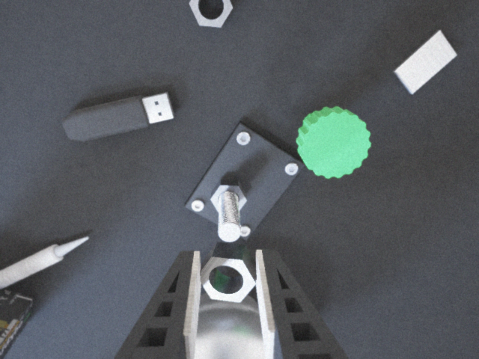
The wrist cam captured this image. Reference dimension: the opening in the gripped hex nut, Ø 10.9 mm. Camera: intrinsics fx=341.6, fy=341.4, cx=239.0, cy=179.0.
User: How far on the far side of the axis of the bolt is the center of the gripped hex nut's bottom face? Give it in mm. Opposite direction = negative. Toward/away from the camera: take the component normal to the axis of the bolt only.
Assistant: -8
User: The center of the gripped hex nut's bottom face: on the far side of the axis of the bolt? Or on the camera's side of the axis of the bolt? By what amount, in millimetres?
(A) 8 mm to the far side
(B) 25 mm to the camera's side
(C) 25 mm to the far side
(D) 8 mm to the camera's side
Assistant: D
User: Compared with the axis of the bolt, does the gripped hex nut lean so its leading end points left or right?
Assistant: right
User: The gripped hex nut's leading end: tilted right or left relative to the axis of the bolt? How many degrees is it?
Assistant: 10.5 degrees right
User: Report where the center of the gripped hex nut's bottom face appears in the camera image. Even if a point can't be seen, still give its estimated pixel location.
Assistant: [230, 263]
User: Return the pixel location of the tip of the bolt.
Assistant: [229, 232]
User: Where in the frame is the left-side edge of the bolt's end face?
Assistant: [218, 233]
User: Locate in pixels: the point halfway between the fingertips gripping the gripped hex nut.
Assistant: [228, 265]
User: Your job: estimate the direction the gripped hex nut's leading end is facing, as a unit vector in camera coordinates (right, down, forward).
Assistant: [0.14, -0.38, 0.92]
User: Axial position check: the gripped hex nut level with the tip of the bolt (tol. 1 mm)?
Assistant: no
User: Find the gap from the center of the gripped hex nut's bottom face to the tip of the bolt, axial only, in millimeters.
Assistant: 32
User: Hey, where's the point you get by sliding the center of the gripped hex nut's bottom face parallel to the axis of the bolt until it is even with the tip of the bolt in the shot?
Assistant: [229, 215]
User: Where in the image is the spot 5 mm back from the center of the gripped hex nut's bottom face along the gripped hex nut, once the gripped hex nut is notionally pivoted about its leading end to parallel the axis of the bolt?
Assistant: [230, 273]
